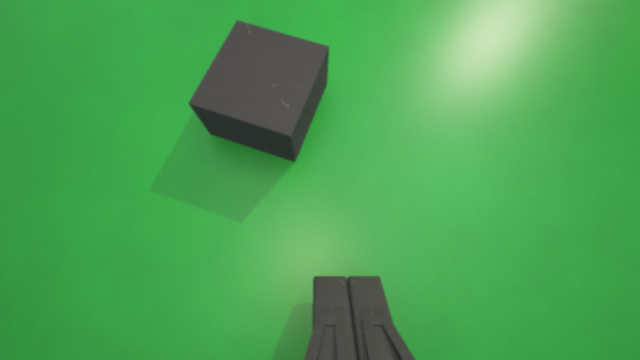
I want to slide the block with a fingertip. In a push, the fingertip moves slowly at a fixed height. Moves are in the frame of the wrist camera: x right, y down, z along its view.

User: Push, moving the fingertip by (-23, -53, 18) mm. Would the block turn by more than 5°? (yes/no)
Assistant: no
